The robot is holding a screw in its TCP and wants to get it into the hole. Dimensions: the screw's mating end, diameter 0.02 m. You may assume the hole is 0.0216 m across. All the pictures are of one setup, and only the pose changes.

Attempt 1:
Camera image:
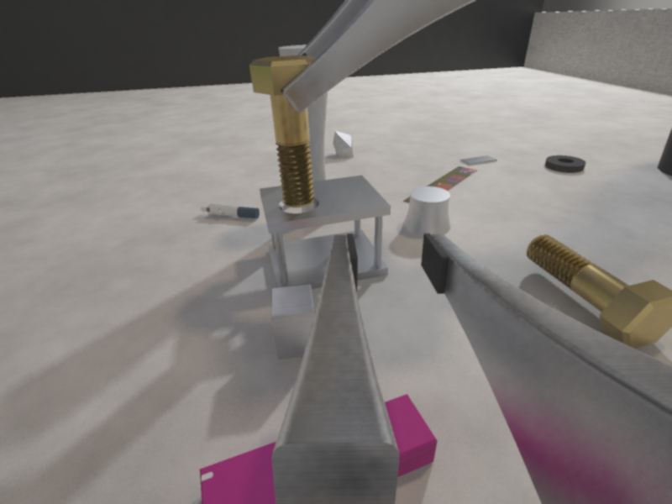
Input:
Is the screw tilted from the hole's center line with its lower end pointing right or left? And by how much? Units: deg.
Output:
0°

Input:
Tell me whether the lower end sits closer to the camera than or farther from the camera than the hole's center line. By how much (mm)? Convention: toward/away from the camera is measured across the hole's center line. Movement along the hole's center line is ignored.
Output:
0.0 mm
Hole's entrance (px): (298, 204)

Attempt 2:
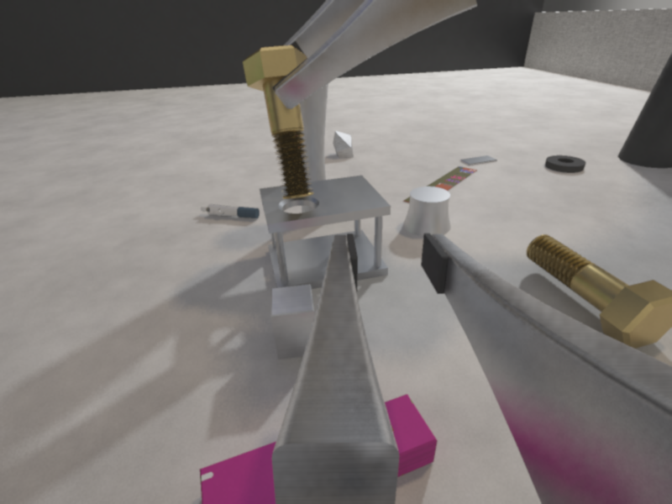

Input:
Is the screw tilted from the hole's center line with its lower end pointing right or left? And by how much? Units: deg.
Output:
4° right

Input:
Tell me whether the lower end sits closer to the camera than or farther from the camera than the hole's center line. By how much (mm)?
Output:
4.4 mm closer
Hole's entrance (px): (298, 204)

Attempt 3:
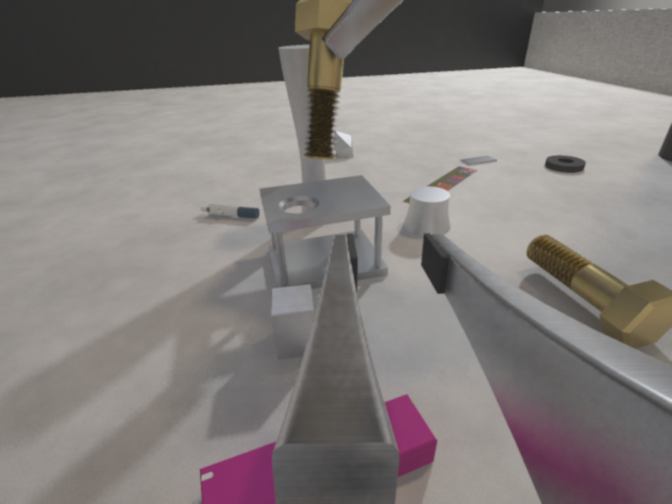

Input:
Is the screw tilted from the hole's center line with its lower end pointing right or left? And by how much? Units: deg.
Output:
8° left

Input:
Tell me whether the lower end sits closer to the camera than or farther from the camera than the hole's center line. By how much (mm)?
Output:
4.4 mm farther
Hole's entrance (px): (298, 204)

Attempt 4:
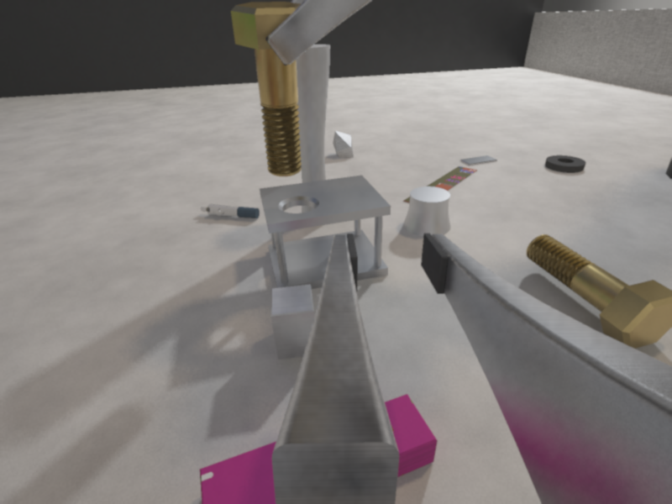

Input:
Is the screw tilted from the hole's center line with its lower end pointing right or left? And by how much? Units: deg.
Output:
2° left

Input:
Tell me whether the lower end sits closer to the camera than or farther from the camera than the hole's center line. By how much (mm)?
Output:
5.4 mm closer
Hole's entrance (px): (298, 204)

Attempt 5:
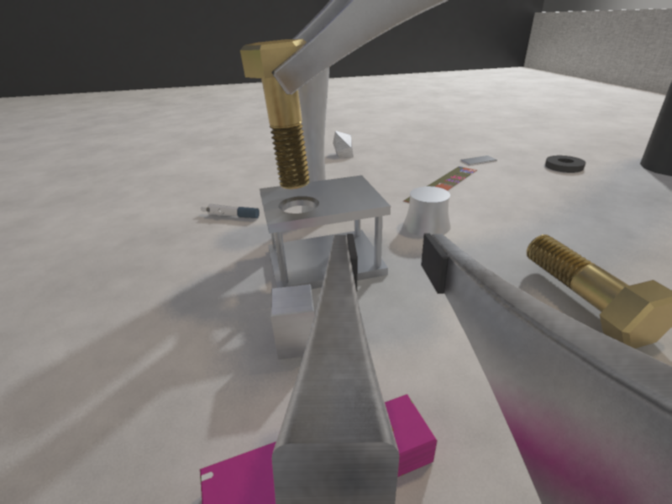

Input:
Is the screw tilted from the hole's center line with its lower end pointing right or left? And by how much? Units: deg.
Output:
3° right

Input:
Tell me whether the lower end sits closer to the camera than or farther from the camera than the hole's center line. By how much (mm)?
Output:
13.1 mm farther
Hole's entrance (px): (298, 204)

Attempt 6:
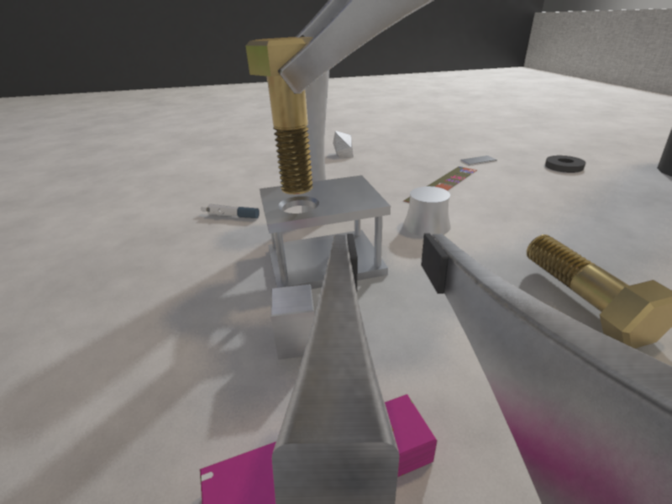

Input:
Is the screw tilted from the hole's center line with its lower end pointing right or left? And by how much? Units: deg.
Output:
0°

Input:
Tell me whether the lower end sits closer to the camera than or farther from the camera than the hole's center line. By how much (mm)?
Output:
0.2 mm closer
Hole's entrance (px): (298, 204)
